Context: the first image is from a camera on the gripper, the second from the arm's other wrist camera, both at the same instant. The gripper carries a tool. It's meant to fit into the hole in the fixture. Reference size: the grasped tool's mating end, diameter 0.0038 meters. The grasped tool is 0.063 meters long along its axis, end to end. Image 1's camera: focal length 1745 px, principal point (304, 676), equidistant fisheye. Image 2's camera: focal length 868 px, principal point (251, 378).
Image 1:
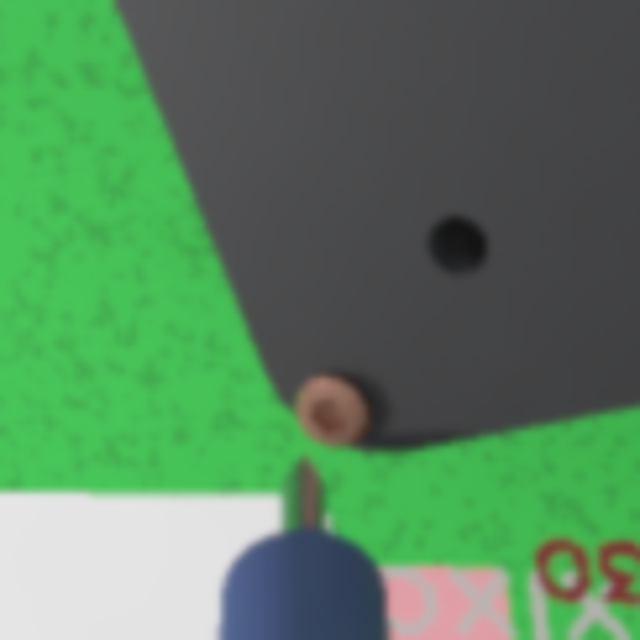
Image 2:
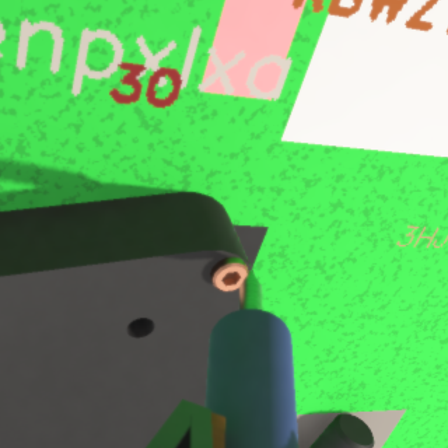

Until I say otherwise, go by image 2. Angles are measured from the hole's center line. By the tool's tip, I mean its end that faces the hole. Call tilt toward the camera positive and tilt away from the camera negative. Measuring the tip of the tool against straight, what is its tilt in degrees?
-17°
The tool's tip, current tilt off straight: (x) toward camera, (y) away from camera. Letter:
y
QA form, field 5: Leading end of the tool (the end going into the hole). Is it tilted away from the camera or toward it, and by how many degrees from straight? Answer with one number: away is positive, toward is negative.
17°
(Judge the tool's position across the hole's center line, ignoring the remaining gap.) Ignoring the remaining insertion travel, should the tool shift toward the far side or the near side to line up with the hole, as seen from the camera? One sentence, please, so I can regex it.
It should shift toward the far side.
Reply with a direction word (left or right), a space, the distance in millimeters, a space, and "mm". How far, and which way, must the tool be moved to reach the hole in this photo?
left 21.5 mm
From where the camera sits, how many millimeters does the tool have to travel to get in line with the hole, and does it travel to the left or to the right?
21.5 mm, to the left
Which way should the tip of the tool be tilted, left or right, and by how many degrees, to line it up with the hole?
Left, 14 degrees
